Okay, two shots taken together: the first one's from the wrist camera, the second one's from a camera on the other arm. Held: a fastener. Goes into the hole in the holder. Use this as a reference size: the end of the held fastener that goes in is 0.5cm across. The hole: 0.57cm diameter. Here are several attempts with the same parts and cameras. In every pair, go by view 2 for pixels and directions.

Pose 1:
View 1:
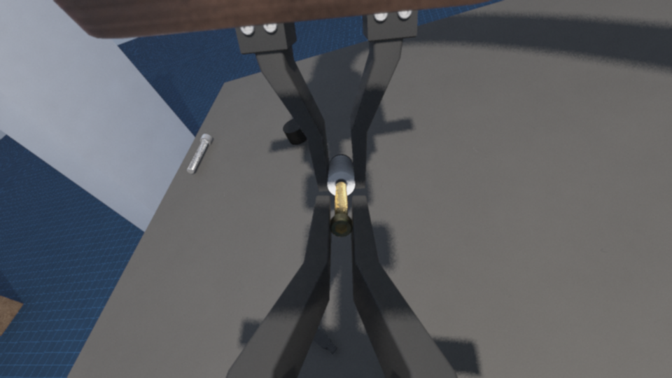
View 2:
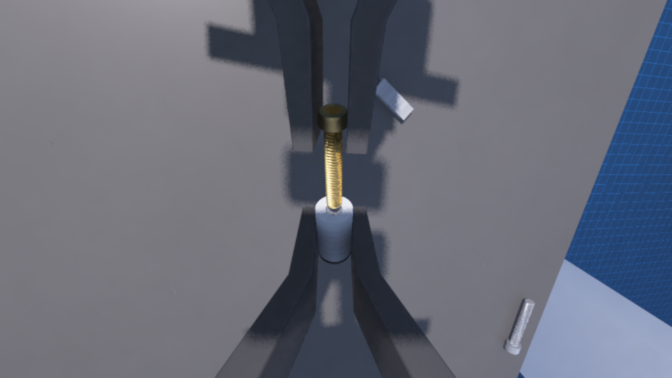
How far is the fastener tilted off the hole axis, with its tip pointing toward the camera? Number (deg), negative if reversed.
0
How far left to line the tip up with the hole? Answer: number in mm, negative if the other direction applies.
0.0
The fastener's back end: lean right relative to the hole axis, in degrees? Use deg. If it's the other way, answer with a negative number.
0
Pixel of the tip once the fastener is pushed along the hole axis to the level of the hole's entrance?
[334, 208]

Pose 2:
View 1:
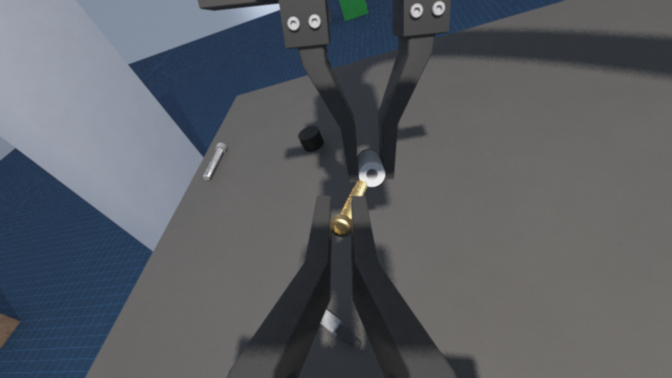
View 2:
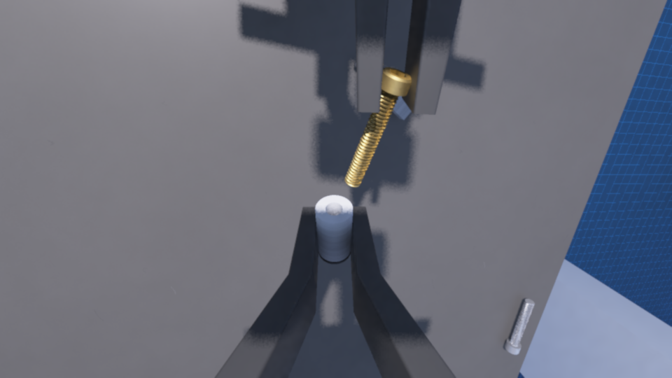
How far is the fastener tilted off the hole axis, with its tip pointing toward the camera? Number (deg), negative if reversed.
6
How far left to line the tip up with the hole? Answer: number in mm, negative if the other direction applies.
5.5
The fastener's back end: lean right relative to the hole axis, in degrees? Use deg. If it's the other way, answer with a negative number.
17
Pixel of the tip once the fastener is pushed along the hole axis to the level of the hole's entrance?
[351, 209]

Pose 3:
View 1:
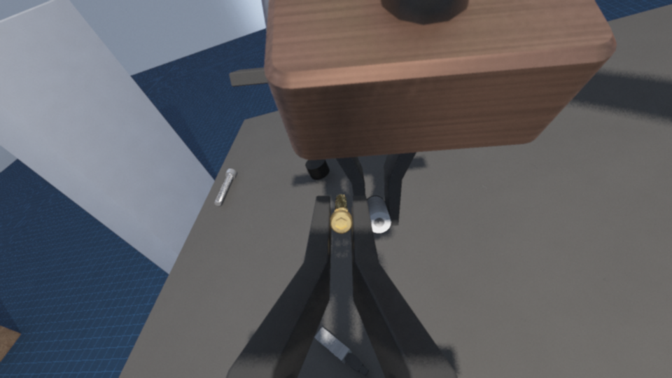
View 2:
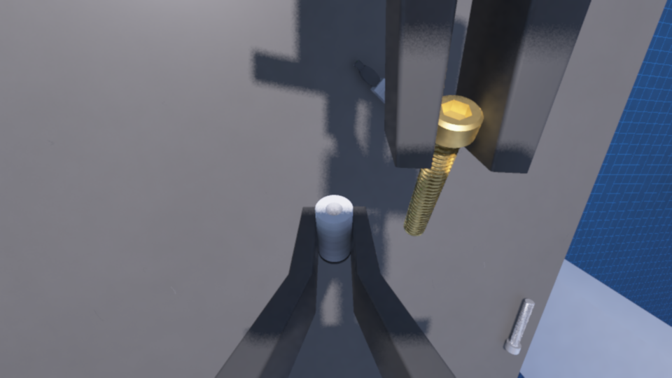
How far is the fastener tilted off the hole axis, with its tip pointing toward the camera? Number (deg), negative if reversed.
-8
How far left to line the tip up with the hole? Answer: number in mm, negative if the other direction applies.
21.6
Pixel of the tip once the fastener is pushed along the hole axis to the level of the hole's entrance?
[401, 272]
